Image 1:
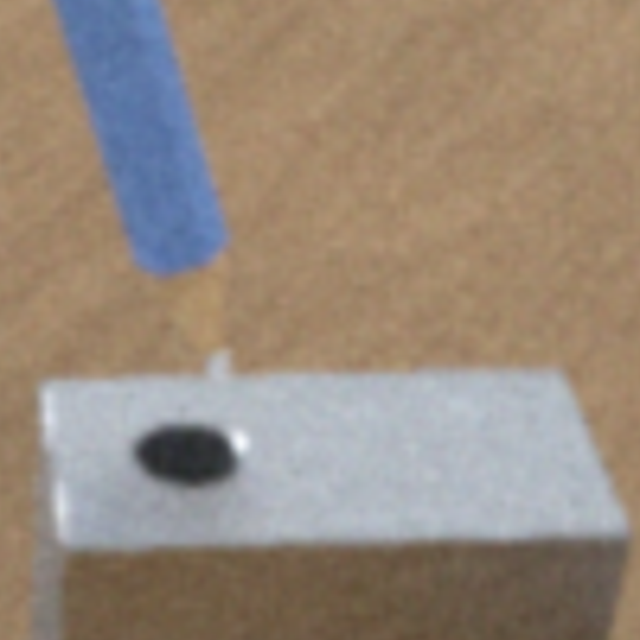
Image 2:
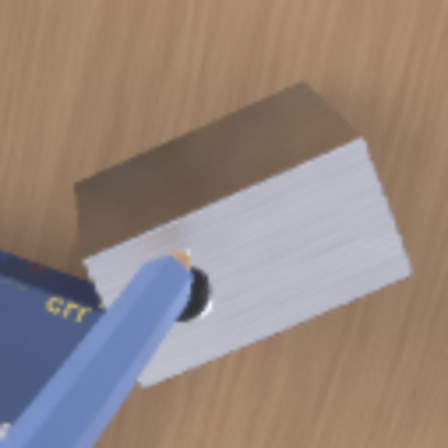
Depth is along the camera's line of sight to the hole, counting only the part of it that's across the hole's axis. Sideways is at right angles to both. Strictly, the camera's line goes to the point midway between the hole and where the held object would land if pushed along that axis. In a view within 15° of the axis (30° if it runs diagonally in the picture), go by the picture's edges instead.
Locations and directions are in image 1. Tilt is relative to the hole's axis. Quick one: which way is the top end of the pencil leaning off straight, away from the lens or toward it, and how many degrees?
Away from the lens, 5°

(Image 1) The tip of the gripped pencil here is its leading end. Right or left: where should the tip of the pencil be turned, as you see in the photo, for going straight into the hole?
left

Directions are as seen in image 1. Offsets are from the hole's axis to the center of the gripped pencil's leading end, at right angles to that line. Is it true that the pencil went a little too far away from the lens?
Yes

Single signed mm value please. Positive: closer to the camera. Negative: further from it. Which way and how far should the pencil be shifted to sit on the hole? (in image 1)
8.3

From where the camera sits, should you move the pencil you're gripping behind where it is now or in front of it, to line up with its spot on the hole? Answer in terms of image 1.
In front

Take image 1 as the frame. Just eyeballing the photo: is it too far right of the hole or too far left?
It's too far right.

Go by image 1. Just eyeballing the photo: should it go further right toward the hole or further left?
It should go further left.
